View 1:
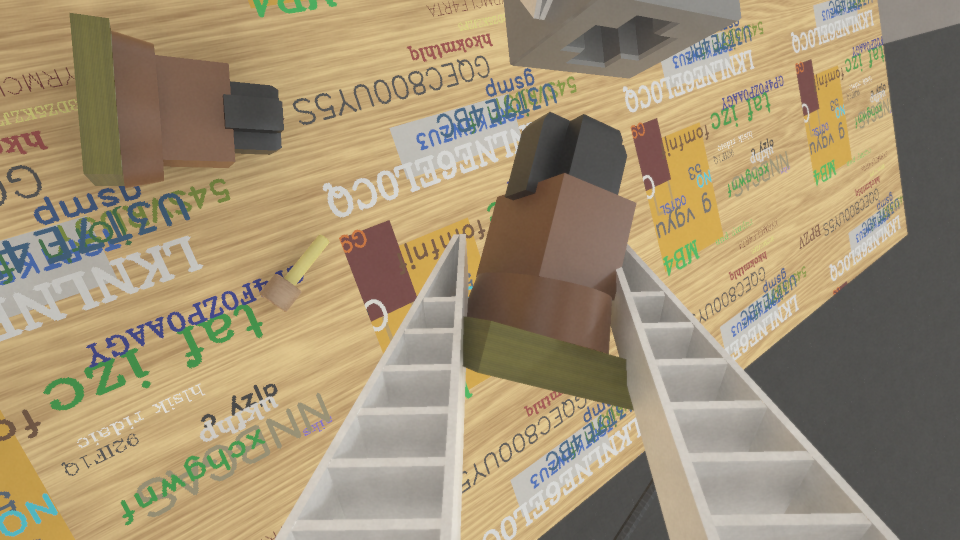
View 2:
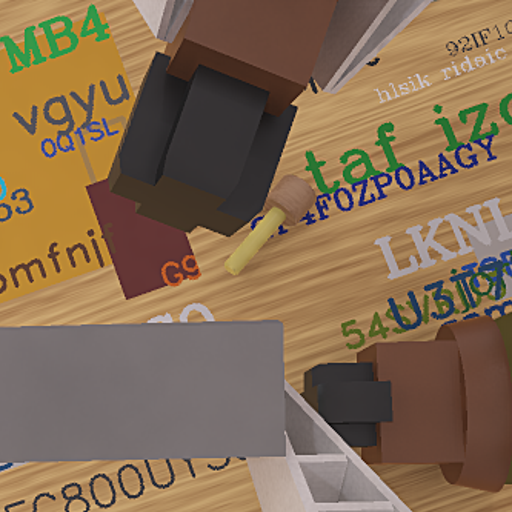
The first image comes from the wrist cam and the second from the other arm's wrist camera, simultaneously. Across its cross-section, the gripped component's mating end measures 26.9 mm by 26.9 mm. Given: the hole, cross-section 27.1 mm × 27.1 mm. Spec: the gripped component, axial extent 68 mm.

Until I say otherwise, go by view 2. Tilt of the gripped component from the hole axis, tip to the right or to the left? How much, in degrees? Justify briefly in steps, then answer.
Tip at (177, 206)
30 mm back along its center line: (231, 54)
If it were straight, that would be at (173, 40)
The difference has a component of 58.7 px to the right
At about 5.6 px/mm, that's 58.7 / 5.6 = 10.5 mm
Its rear end leans asin(10.5 / 30) = 20° that way, so its tip points to the left
Answer: Left, 20°
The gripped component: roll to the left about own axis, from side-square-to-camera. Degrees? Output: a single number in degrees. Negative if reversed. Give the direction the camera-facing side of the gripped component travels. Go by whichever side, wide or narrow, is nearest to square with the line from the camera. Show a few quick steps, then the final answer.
Across its tip, its midline runs from (115, 182) to (238, 230)
Square to the camera, that would run from (114, 185) to (240, 227)
So it's rolled about 8° to the right
Answer: -8
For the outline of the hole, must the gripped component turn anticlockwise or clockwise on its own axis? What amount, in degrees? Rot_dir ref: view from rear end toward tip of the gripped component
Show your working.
Across its tip, its midline runs from (115, 182) to (238, 230)
Matched to the hole, that would run from (114, 184) to (240, 228)
So it's rolled about 5° anticlockwise
Answer: Clockwise, 5°
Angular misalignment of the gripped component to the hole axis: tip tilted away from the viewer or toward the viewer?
Toward
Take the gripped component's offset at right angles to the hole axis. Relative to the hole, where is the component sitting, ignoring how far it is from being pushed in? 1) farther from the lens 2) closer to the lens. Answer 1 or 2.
1
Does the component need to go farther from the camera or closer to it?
Closer to the camera, by 8.8 mm.
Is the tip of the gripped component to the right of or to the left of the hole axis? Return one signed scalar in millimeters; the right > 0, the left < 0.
11.1
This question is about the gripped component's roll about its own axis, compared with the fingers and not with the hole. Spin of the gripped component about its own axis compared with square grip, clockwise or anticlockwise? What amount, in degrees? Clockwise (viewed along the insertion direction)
Clockwise, 25°
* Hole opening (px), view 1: (619, 44)
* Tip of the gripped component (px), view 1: (576, 134)
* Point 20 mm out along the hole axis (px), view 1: (626, 115)
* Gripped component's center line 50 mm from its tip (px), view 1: (532, 309)
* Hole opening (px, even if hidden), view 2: (117, 334)
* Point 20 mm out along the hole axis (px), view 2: (114, 218)
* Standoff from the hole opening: 23.4 mm
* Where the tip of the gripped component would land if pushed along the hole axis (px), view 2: (180, 335)
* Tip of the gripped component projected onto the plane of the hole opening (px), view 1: (567, 51)
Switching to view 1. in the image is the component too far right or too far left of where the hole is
too far left
